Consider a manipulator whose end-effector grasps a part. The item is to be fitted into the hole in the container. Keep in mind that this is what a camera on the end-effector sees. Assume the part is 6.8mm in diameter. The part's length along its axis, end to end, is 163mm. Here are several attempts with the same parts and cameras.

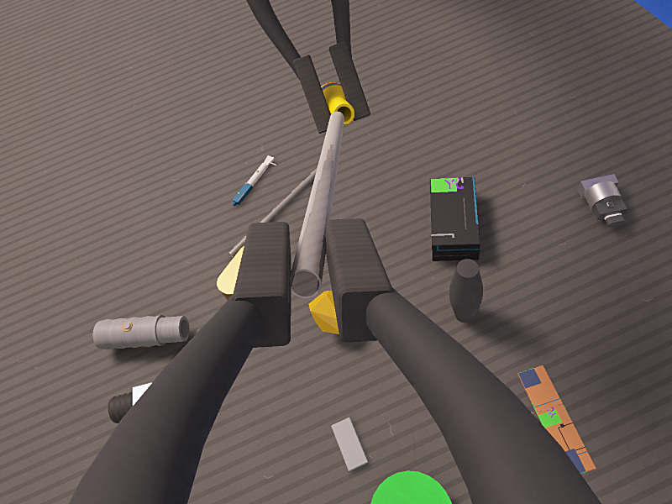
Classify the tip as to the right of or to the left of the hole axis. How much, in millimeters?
3.9 mm left
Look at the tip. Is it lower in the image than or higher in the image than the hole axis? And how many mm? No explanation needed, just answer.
1.2 mm lower
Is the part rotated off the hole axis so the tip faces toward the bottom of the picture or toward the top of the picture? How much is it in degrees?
5° up
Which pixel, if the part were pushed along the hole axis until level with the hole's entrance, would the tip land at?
(336, 116)

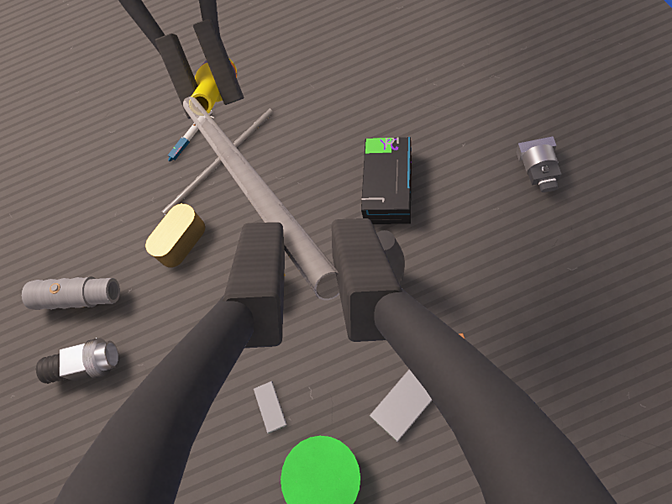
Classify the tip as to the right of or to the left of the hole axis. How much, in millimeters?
3.5 mm left
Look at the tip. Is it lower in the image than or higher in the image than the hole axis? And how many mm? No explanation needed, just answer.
1.3 mm higher
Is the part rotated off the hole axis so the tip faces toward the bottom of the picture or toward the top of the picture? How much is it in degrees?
1° up
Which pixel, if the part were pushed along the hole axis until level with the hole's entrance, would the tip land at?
(192, 101)

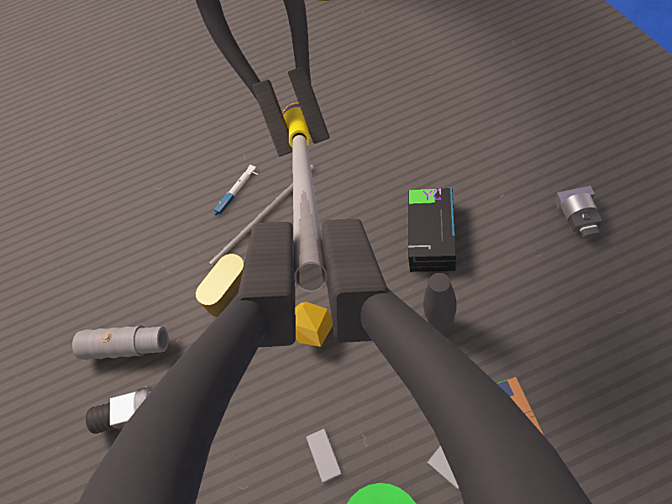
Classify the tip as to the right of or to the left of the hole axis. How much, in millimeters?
0.0 mm
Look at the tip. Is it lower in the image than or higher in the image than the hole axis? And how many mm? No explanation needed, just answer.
0.0 mm
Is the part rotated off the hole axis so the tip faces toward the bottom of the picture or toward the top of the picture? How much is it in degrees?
0°
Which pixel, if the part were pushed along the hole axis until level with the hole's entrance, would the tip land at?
(299, 140)

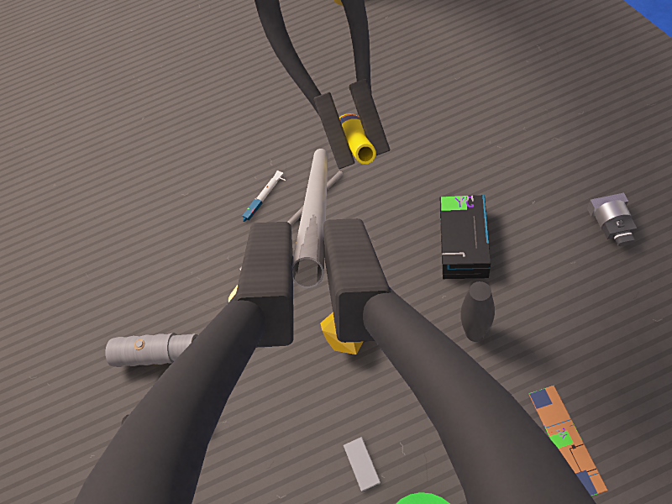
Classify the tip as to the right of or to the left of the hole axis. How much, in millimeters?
22.0 mm left
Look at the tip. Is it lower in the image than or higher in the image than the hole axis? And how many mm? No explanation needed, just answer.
0.2 mm lower
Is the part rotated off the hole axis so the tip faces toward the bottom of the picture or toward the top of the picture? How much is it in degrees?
3° down
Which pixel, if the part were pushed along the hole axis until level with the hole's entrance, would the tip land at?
(320, 155)

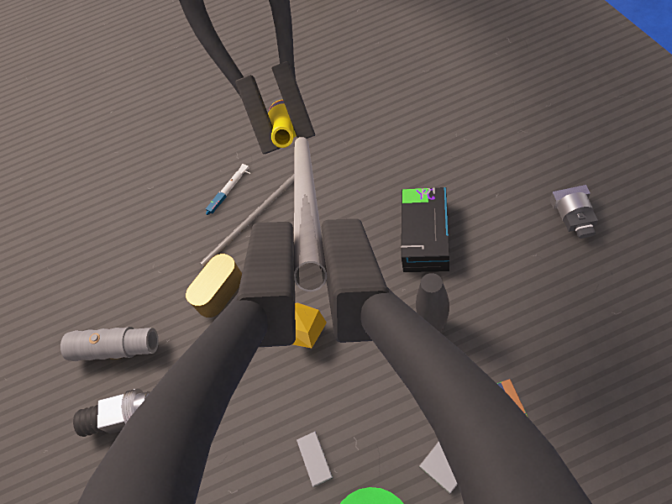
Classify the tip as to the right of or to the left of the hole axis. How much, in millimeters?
9.2 mm right
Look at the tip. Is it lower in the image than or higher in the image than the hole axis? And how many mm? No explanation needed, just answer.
3.5 mm lower
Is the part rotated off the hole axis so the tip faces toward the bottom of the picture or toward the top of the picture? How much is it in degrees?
0°
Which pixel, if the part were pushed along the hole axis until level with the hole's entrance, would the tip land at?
(301, 144)

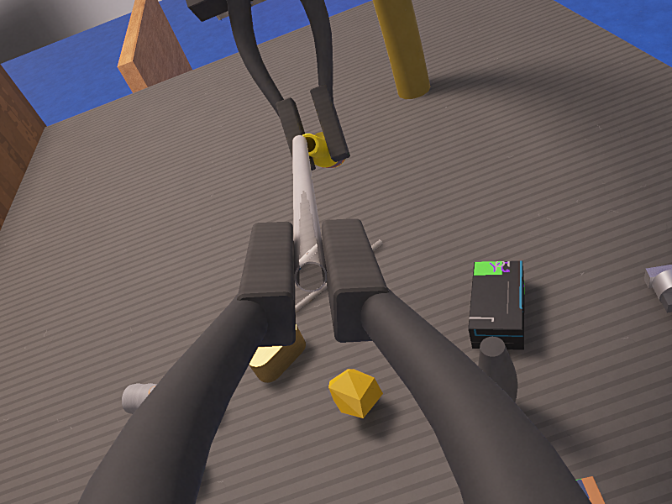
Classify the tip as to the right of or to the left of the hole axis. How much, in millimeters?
3.6 mm left
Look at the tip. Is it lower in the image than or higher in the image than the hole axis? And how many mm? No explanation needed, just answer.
0.9 mm higher
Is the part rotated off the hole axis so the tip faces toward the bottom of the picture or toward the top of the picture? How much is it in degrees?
13° up
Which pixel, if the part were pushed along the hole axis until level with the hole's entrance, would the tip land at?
(300, 142)
